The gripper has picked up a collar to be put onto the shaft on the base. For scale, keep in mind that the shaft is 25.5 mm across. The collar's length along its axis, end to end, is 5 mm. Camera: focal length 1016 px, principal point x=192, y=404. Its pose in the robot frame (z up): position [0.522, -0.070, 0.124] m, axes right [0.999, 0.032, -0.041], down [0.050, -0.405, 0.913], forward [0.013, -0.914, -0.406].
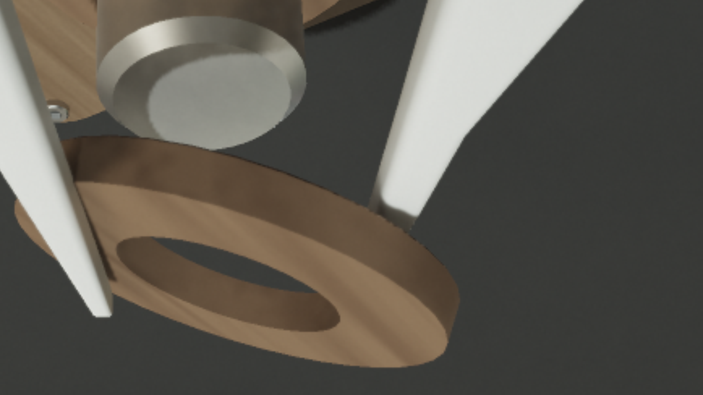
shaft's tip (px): x=201, y=101
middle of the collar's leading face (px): x=240, y=246
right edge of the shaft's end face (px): x=290, y=97
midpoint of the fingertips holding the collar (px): x=228, y=300
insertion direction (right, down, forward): [-0.02, -0.95, 0.32]
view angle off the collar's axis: 72.3°
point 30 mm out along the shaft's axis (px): x=207, y=330
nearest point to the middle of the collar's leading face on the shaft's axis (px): x=205, y=249
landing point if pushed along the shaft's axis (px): x=234, y=97
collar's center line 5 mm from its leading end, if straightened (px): x=242, y=286
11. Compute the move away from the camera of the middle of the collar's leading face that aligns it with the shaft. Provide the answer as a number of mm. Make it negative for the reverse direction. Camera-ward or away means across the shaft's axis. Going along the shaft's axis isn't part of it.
0
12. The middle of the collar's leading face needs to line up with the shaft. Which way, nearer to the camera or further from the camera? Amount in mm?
0 mm
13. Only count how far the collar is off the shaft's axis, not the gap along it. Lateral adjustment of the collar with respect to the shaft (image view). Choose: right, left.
Left
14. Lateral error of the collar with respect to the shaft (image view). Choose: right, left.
Right
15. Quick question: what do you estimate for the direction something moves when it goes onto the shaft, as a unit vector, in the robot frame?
[-0.06, 0.09, -0.99]
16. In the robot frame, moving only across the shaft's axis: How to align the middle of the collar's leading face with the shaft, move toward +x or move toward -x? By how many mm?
4 mm -x
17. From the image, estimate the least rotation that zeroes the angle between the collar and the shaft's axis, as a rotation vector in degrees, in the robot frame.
[-10, 19, 2]
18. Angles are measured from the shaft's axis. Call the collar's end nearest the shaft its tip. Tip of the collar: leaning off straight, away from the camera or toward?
Toward
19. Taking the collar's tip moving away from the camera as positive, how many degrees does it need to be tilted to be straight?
8.9°
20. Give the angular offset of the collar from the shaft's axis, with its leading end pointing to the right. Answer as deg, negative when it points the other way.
19.6
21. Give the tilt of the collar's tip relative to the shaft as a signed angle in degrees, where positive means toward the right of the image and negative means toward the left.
+19.6°
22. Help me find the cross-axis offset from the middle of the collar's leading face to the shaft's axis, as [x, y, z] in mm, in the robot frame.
[-4.0, -0.8, 0.2]
